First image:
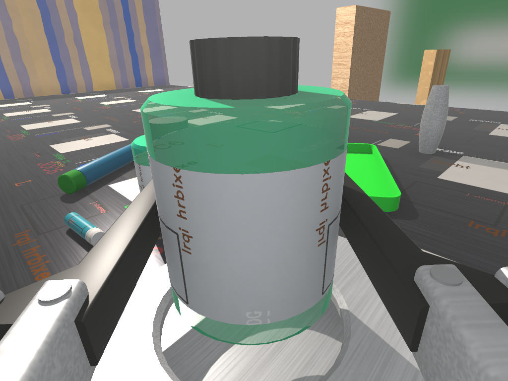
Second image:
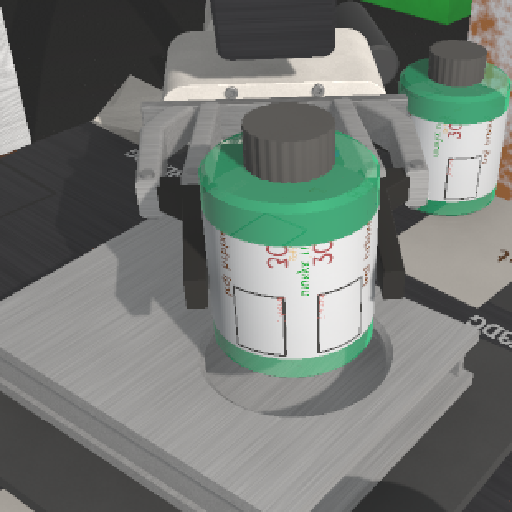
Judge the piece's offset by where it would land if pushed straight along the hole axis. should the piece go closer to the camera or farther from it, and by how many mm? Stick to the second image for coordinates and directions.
farther from the camera, 1.6 mm
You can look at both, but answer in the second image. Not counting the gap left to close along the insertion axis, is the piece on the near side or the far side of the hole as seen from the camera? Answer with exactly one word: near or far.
near
